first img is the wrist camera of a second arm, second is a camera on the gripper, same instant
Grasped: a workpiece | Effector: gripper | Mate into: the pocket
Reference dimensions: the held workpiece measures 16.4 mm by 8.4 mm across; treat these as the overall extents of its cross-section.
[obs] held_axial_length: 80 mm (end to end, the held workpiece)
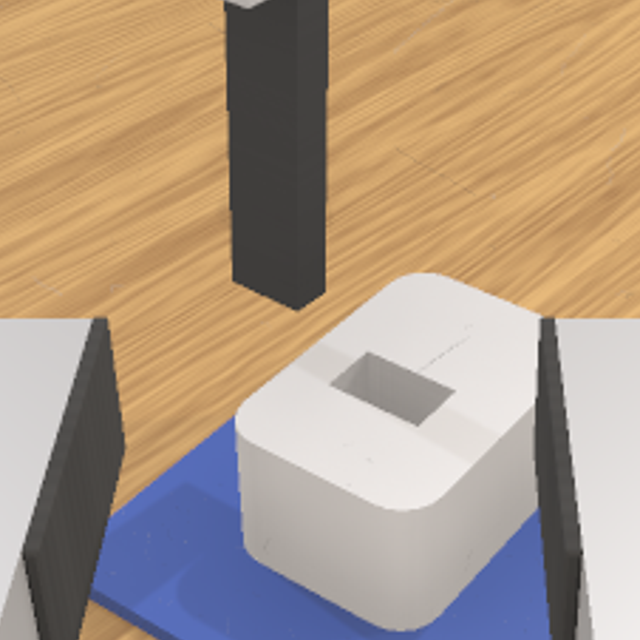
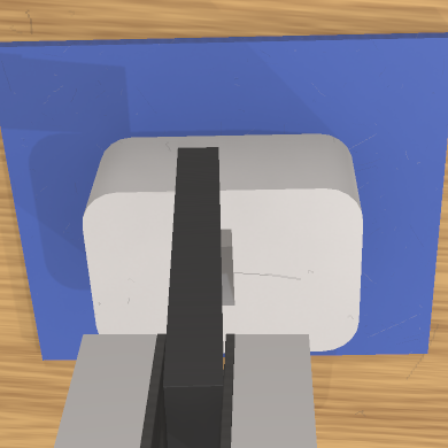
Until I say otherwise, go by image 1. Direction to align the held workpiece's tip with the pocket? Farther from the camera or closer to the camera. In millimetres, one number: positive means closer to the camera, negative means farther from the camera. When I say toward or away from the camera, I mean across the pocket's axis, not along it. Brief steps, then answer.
Image 1: tip at [278, 287], pocket at [392, 387]
Image 2: tip at [199, 183], pocket at [206, 268]
Let g be the gap along the axis, d the offset away from image 1's camera, and s the offset to the right in image 1
s ≈ -21.3 mm
In image 1 it looks 19.1 mm out along the axis: 0.77 g + 0.63 d + 0.03 s = 19.1
In image 2 it looks -17.6 mm out along the axis: 0.51 g - 0.61 d + 0.61 s = -17.6
Solving: g = 11.6 mm, d = 17.2 mm
=> 17.2
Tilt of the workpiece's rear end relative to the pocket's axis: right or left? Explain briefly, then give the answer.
Tip at [278, 287]
50 mm back along its center line: [276, 49]
If it were straight, that would be at [267, 53]
The difference has a component of 8.6 px right
At about 5.75 px/mm, that's 8.6 / 5.75 = 1.5 mm
Its rear end leans asin(1.5 / 50) = 2° that way, so its tip points left
=> right
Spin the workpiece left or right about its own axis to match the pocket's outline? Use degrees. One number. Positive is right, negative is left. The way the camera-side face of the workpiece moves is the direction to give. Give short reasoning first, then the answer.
Across its tip, its midline runs from [246, 272] to [311, 302]
Matched to the pocket, that would run from [245, 273] to [312, 302]
So it's rolled about 1° left
=> 1
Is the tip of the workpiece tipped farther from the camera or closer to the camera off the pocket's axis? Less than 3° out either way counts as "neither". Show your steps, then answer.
If it were straight, the workpiece would be seen about 54° from end-on
It's seen about 56° from end-on
Its rear end leans 56 - 54 = 2° farther from the camera, so its tip points closer to the camera
=> neither
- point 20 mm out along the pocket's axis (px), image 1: [392, 302]
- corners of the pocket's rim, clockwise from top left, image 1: [328, 384], [367, 351], [456, 390], [418, 426]
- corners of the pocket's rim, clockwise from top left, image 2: [175, 230], [231, 229], [234, 305], [181, 306]
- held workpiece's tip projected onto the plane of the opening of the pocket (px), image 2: [202, 160]
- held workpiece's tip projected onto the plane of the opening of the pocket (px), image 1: [280, 334]
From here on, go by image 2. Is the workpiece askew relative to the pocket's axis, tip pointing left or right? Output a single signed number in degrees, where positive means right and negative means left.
-2
